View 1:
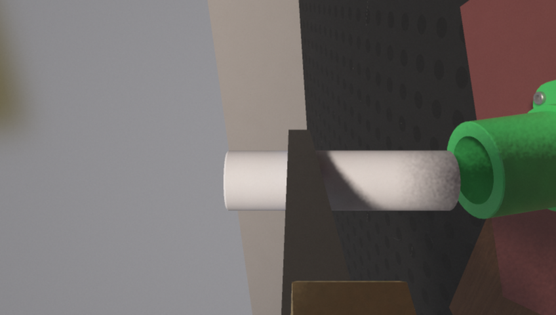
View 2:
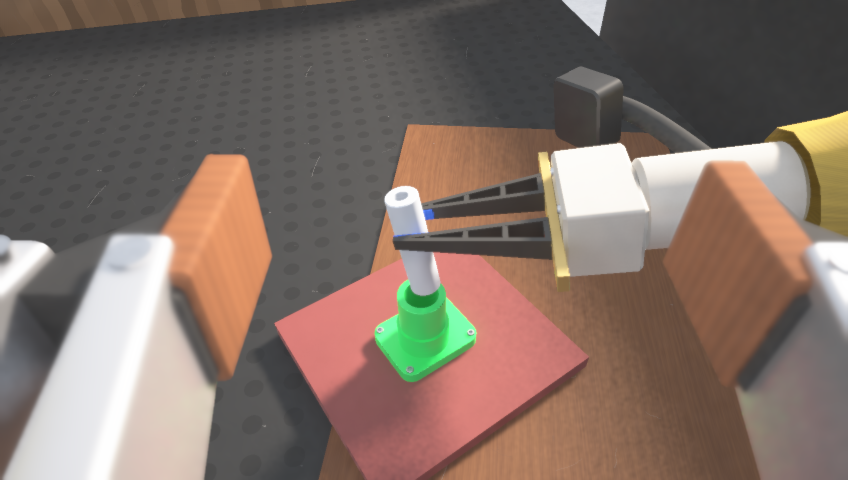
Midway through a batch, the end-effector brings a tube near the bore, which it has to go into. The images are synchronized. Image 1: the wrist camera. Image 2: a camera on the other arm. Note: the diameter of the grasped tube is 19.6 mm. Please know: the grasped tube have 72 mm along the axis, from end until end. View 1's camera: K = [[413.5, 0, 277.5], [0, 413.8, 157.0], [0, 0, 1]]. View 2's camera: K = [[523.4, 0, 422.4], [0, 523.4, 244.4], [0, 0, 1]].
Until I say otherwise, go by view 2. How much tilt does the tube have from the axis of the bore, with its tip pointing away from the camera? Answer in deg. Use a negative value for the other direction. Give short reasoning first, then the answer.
If it were straight, the tube would be seen about 41° from end-on
It's seen about 45° from end-on
Its tail end leans 45 - 41 = 4° away from the camera, so its tip points towards the camera
Final answer: -4

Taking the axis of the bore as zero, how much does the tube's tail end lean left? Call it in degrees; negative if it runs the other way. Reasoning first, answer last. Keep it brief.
Tip at (425, 284)
50 mm back along its center line: (409, 225)
If it were straight, that would be at (423, 227)
The difference has a component of 13.8 px left
At about 1.71 px/mm, that's 13.8 / 1.71 = 8.1 mm
Its tail end leans asin(8.1 / 50) = 9° that way, so its tip points right
Final answer: 9

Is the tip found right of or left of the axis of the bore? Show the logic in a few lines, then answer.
Tip at (425, 284), bore at (421, 294)
Gap along the axis ≈ 10.3 mm
Pushed straight in, it lands at (426, 294)
Its miss has a component of 4.7 px right
Scale that way ≈ 1.51 px/mm
Offset = 4.7 / 1.51 = 3.1 mm
Final answer: right
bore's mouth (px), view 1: (471, 170)
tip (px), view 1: (447, 180)
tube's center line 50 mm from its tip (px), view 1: (294, 180)
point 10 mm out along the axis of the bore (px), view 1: (443, 174)
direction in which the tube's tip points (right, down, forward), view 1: [1.00, 0.00, 0.00]
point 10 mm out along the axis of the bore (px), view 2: (420, 284)
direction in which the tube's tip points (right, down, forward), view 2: [0.19, 0.73, 0.65]
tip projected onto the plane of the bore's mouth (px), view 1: (476, 176)
